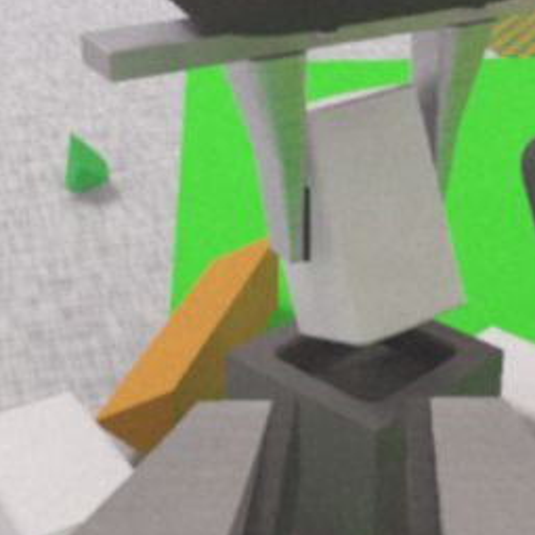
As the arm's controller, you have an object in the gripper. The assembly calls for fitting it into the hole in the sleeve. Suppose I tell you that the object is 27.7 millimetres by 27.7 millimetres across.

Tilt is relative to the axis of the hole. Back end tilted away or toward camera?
away

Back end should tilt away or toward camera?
toward

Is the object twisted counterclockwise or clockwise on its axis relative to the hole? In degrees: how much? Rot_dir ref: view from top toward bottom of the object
Clockwise, 15°

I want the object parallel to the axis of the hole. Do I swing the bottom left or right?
Left

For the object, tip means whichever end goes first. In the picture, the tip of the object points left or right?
right

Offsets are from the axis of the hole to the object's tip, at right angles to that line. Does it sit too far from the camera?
Yes.

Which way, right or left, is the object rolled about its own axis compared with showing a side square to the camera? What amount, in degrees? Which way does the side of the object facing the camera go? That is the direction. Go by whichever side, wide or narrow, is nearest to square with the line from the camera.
Right, 29°

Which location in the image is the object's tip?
(382, 320)

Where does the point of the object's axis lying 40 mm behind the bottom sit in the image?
(338, 137)

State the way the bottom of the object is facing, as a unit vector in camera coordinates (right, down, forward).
[0.23, 0.97, 0.09]

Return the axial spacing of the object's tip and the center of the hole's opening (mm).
5 mm

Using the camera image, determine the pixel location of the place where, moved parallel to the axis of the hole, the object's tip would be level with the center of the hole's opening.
(381, 343)
